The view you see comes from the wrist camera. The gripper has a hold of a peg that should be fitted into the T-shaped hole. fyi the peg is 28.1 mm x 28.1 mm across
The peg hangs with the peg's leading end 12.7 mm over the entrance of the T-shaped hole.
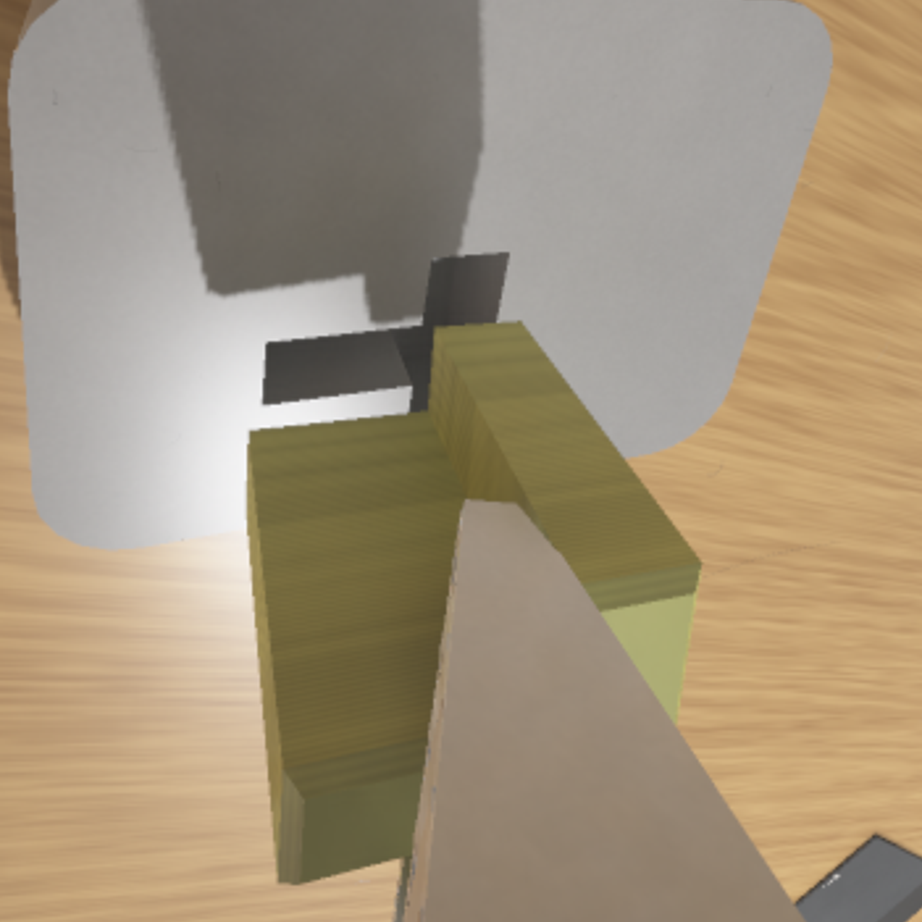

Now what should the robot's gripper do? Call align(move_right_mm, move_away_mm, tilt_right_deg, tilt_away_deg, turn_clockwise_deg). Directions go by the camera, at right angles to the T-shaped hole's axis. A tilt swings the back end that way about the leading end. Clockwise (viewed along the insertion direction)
align(3.3, 1.1, -1, 11, 0)
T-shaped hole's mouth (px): (383, 360)
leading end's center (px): (381, 446)
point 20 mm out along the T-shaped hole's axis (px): (433, 496)
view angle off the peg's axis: 38°
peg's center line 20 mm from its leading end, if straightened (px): (439, 625)
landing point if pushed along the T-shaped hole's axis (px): (355, 364)
